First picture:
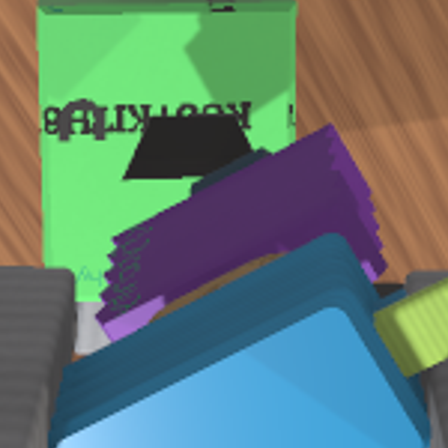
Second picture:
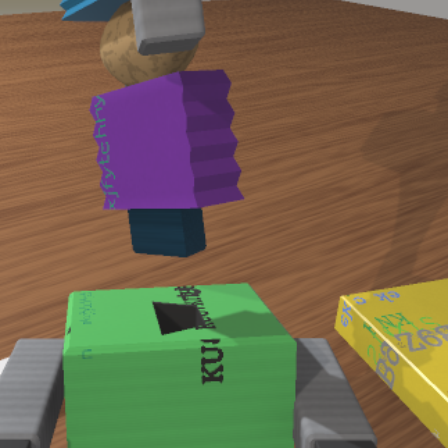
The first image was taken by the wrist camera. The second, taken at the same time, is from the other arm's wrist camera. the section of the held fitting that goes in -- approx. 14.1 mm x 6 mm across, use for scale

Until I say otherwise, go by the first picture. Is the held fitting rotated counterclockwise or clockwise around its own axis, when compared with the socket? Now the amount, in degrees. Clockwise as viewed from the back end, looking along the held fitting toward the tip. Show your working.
Across its tip, its midline runs from (187, 214) to (295, 158)
Matched to the socket, that would run from (178, 186) to (303, 187)
So it's rolled about 30° counterclockwise
So: counterclockwise, 30 deg
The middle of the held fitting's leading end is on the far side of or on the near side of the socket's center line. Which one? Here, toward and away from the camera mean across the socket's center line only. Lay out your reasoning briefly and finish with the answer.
The first picture: tip at (240, 186), socket at (193, 146)
The second picture: tip at (174, 251), socket at (179, 315)
Let g be the gap along the axis, d the offset away from the first picture's camera, and s the offset to the right in the first picture
s ≈ 3.6 mm
In the first picture it looks 5.4 mm out along the axis: 0.28 g + 0.96 d - 0.04 s = 5.4
In the second picture it looks 9.8 mm out along the axis: 0.94 g - 0.14 d - 0.31 s = 9.8
Solving: g = 12.0 mm, d = 2.3 mm
So: far side
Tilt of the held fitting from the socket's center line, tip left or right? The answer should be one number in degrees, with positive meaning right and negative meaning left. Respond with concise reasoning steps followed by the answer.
Tip at (240, 186)
30 mm back along its center line: (239, 326)
If it were straight, that would be at (278, 293)
The difference has a component of 47.2 px left
At about 11.84 px/mm, that's 47.2 / 11.84 = 4.0 mm
Its back end leans asin(4.0 / 30) = 8° that way, so its tip points right
So: 8
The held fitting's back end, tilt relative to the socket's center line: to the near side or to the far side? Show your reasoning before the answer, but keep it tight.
Tip at (240, 186)
30 mm back along its center line: (239, 326)
If it were straight, that would be at (278, 293)
The difference has a component of 20.8 px to the far side
At about 11.03 px/mm, that's 20.8 / 11.03 = 1.9 mm
Its back end leans asin(1.9 / 30) = 4° that way, so its tip points to the near side
So: far side
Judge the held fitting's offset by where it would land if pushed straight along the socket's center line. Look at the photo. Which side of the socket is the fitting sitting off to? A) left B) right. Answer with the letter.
B
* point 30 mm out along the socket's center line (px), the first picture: (217, 235)
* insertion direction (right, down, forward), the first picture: [-0.10, -0.21, 0.97]
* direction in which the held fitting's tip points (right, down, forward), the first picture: [0.01, -0.31, 0.95]
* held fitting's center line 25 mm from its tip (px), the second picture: (153, 88)
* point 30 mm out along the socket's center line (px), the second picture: (176, 131)
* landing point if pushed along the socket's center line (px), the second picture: (175, 325)
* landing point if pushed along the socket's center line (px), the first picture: (229, 155)
